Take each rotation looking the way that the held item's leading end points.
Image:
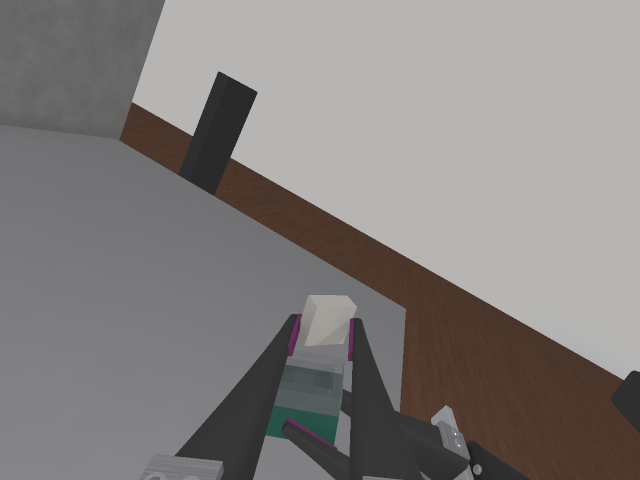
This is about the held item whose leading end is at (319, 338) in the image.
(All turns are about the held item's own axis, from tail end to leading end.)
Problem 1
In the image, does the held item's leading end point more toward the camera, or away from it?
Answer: away
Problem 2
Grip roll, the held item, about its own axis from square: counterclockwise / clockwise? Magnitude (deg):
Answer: 31.8° counterclockwise
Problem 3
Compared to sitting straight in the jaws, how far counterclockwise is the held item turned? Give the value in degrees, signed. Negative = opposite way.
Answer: 31.8
